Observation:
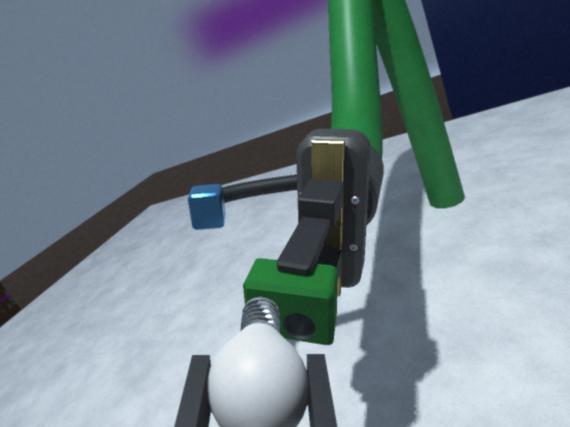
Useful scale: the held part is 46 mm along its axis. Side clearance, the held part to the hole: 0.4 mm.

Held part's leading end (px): (260, 311)
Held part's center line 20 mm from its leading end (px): (259, 353)
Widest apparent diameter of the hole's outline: 34 px
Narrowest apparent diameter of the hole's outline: 25 px
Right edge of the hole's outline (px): (315, 332)
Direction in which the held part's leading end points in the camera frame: [0.04, -0.37, 0.93]
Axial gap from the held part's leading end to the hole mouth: 21.6 mm
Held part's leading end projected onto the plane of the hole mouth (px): (274, 276)
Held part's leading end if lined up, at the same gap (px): (289, 366)
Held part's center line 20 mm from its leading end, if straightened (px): (244, 353)
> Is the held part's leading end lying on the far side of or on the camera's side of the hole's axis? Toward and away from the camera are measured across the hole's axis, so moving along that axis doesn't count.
Camera's side
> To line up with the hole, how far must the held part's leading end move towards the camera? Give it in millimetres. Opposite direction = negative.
-21.9
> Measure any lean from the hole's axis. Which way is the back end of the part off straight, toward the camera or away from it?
Toward the camera, by 5°.
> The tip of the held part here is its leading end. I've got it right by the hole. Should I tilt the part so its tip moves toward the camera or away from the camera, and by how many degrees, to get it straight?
Tip toward the camera, 5°
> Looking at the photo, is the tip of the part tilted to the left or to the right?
To the left.
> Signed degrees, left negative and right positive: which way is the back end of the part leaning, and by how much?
+13°
